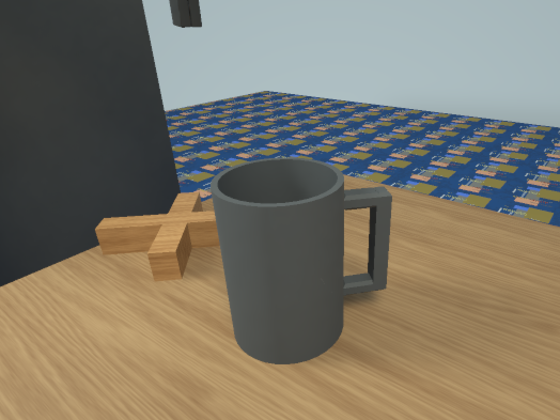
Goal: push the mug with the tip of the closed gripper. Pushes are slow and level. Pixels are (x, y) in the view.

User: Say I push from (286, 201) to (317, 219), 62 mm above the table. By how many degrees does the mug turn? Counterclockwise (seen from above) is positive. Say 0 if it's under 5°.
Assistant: -22
